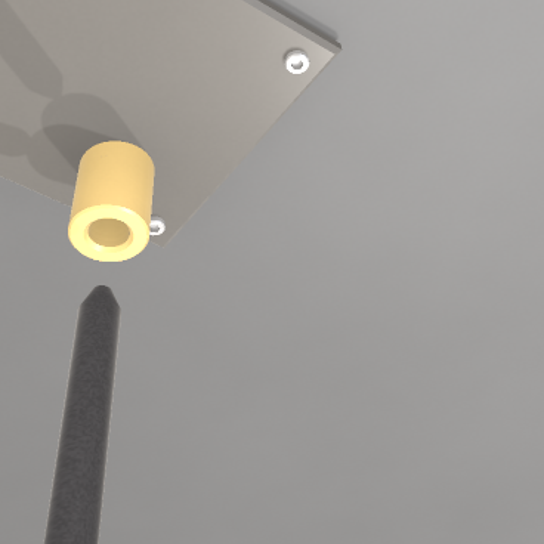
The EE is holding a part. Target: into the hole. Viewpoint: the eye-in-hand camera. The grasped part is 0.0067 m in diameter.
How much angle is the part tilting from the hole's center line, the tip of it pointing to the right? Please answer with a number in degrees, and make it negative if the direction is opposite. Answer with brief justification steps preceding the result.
Tip at (102, 292)
30 mm back along its center line: (80, 469)
If it were straight, that would be at (79, 469)
The difference has a component of 0.8 px to the right
At about 7.74 px/mm, that's 0.8 / 7.74 = 0.1 mm
Its tail end leans asin(0.1 / 30) = 0° that way
Answer: 0
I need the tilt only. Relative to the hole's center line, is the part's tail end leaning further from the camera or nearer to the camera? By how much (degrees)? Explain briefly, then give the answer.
If it were straight, the part would be seen about 50° from end-on
It's seen about 50° from end-on
Its tail end leans 50 - 50 = 0°
Answer: 0°
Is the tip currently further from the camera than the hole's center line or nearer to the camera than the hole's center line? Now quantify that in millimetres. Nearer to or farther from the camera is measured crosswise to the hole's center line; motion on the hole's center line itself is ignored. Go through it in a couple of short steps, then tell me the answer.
Tip at (102, 292), hole at (108, 235)
Gap along the axis ≈ 11.5 mm
Pushed straight in, it lands at (108, 239)
Its miss has a component of 3.3 px further from the camera
Scale that way ≈ 4.2 px/mm
Offset = 3.3 / 4.2 = 0.8 mm
Answer: 0.8 mm further
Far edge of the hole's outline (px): (106, 250)
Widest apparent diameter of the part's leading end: 21 px
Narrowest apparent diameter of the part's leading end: 13 px
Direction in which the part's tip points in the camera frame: [-0.06, -0.60, 0.80]
